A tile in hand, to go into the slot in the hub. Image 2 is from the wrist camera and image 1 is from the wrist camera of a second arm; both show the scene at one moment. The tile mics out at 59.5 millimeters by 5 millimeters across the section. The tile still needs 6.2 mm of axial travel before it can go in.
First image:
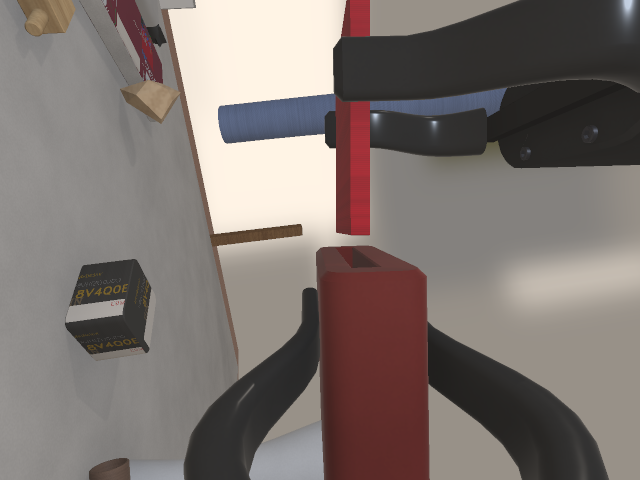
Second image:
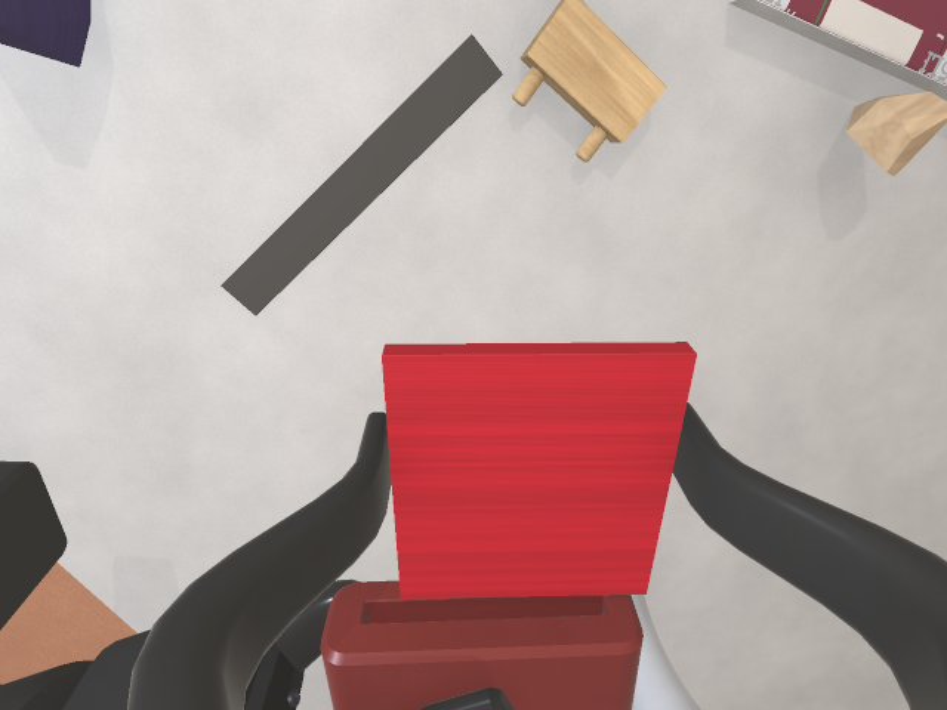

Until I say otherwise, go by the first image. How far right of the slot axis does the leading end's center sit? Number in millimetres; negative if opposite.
-0.8
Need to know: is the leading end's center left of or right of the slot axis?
left
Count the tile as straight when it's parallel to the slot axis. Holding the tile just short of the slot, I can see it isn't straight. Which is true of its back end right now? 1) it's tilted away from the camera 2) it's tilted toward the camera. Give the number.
1
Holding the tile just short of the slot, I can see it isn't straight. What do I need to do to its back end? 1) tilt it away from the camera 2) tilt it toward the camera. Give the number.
2
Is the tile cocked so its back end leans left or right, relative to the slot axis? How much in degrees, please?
right, 1°
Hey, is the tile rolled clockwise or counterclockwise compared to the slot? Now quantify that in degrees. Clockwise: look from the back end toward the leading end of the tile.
0°
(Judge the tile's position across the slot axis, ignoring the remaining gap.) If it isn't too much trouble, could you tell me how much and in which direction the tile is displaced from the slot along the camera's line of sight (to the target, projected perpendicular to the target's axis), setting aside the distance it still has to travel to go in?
9.3 mm away from the camera
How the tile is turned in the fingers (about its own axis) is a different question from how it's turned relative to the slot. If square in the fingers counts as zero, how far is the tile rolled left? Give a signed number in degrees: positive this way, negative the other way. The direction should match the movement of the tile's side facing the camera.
0
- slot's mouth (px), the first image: (352, 254)
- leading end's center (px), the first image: (349, 233)
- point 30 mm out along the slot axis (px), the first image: (349, 157)
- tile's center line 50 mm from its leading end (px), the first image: (348, 83)
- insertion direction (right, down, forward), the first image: [0.03, 1.00, 0.06]
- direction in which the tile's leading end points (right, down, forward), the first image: [0.00, 1.00, 0.03]
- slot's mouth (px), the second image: (485, 607)
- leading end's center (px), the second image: (523, 588)
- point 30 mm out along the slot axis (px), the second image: (483, 514)
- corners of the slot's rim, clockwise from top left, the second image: (365, 601), (603, 592), (610, 613), (361, 622)
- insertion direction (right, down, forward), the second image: [0.02, 0.90, 0.44]
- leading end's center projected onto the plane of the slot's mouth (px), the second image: (522, 606)
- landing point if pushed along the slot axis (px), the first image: (349, 252)
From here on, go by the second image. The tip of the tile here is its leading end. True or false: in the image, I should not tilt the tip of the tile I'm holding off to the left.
True
